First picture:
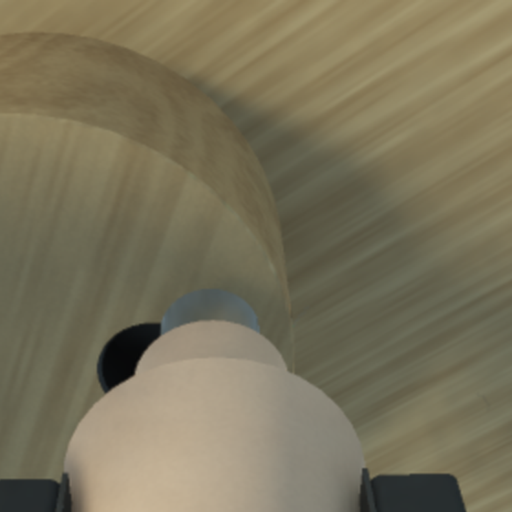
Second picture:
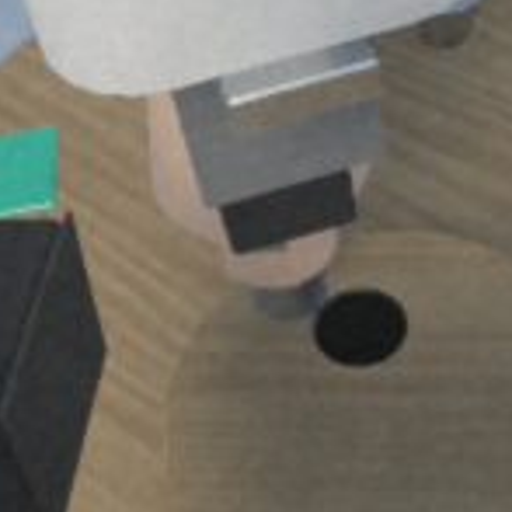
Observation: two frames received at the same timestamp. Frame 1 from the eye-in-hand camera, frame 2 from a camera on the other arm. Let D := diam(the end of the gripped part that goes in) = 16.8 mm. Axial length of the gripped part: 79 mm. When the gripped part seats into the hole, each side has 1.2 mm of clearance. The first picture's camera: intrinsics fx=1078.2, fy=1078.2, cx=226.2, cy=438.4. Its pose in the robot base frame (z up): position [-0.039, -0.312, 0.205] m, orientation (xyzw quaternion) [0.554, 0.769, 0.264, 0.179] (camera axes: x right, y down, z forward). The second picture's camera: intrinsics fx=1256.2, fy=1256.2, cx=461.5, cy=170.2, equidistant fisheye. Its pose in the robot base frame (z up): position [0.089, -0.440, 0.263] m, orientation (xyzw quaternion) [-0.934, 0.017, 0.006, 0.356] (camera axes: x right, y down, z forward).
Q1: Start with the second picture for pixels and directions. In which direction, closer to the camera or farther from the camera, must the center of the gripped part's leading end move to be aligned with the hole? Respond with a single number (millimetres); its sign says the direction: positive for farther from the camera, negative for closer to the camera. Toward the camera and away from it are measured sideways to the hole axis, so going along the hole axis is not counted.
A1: -8.4

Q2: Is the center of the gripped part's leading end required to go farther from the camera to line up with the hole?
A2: no
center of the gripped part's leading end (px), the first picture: [209, 329]
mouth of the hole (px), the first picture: [154, 371]
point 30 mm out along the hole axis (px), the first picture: [147, 476]
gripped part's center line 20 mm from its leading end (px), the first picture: [212, 397]
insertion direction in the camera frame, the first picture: [-0.02, -0.60, 0.80]
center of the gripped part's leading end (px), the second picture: [289, 291]
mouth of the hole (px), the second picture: [360, 326]
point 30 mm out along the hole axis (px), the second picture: [346, 239]
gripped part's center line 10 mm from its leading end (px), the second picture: [282, 262]
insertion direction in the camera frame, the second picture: [0.02, 0.67, 0.75]
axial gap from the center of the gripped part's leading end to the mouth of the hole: 5.8 mm
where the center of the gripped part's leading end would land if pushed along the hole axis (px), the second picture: [292, 307]
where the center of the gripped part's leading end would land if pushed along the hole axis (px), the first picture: [209, 312]

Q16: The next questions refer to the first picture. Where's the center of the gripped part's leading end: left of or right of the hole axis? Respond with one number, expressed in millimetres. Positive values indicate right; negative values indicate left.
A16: 9.5

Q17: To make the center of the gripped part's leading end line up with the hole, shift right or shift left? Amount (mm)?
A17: 9.5 mm left
